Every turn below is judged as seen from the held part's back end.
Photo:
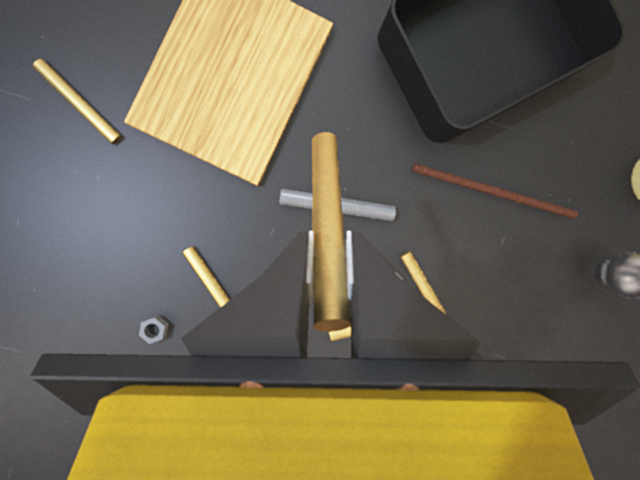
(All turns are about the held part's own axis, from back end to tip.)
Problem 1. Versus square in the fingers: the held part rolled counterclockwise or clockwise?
counterclockwise
